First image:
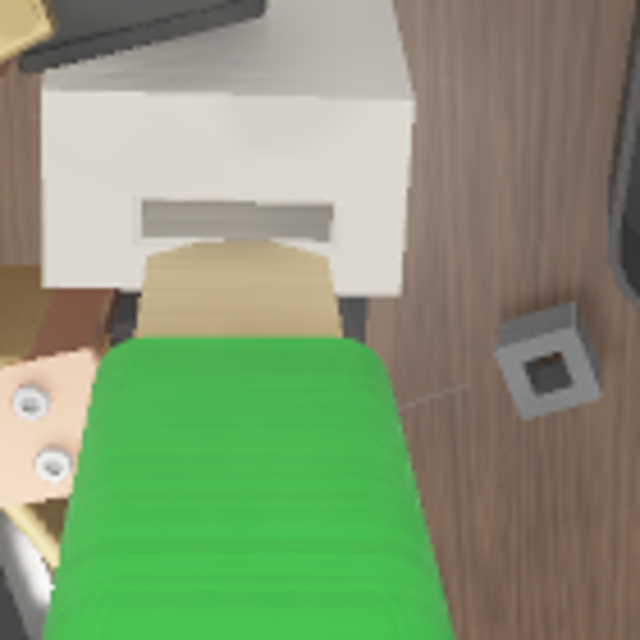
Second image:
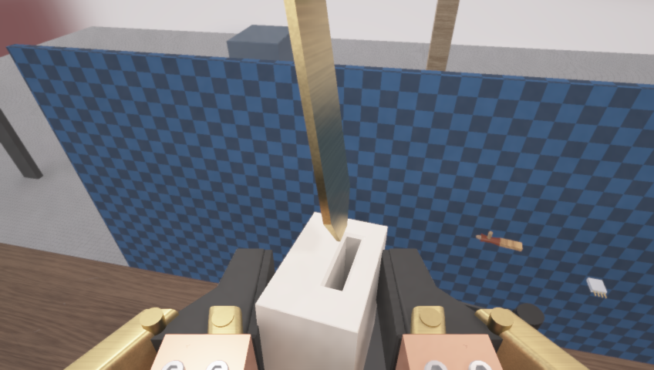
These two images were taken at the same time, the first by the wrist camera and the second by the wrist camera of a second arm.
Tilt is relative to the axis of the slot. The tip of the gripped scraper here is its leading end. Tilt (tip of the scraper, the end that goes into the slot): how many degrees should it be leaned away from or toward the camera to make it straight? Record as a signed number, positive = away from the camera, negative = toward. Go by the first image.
-10°
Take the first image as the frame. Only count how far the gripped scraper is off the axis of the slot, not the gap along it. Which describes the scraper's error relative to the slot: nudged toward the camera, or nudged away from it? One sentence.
It's nudged toward the camera.
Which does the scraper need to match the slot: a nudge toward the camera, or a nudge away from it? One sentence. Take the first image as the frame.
It needs a nudge away from the camera.
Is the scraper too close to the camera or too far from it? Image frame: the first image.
Too close
